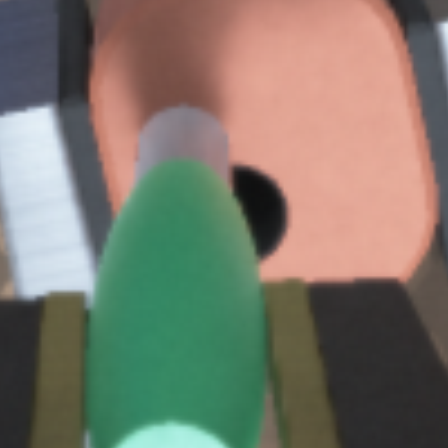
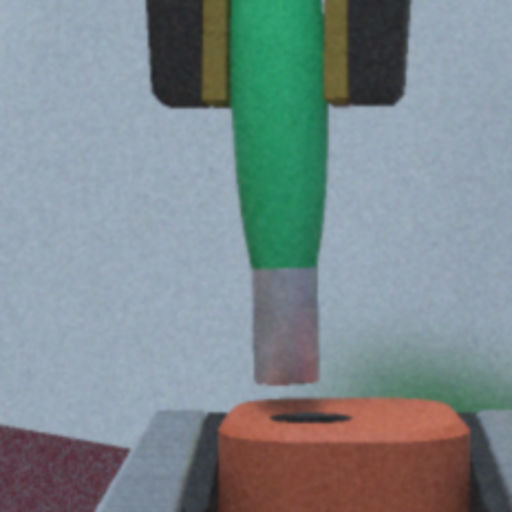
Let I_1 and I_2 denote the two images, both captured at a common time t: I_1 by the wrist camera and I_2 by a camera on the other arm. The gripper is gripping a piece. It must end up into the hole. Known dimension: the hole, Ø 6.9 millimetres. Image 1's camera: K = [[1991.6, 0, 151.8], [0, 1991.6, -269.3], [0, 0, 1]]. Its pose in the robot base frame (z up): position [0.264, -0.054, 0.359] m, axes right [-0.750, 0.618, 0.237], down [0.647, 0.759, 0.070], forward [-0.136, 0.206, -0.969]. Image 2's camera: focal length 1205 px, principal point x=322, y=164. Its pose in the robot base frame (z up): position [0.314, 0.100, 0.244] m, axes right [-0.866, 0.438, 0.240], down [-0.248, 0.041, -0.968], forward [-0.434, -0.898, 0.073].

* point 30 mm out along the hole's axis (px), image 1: x=258, y=419
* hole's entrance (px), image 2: x=310, y=417
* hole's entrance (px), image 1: x=234, y=216
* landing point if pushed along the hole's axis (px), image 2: x=287, y=409
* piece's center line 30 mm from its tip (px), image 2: x=279, y=67
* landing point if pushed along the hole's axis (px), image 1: x=182, y=137
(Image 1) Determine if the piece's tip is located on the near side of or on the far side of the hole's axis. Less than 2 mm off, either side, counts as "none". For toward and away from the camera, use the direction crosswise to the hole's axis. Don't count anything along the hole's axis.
near side
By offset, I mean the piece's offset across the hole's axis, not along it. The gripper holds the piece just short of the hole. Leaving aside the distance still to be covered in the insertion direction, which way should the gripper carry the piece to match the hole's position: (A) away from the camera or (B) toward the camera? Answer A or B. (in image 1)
A
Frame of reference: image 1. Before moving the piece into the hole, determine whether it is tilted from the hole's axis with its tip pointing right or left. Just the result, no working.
right
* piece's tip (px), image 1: x=183, y=149
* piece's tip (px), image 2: x=287, y=381
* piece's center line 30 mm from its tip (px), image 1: x=177, y=341
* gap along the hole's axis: 2.5 mm
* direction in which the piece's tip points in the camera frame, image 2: [0.03, 1.00, -0.08]
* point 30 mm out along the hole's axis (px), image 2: x=311, y=84
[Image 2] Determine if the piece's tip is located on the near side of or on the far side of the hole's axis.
far side
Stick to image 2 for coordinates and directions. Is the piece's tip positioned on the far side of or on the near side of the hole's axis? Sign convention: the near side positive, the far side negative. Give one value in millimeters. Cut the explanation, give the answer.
-6.3
